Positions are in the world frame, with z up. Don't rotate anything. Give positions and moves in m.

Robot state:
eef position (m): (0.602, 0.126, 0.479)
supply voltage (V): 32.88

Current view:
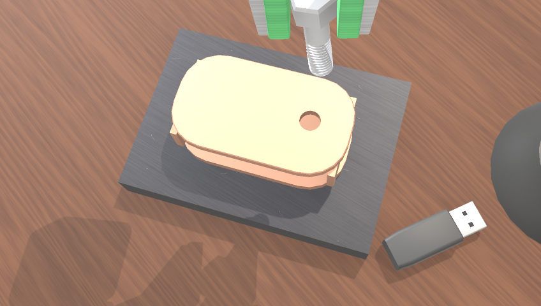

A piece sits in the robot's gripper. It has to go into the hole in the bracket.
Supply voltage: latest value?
32.88 V

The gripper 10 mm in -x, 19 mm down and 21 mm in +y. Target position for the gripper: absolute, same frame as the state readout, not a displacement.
(0.592, 0.147, 0.460)
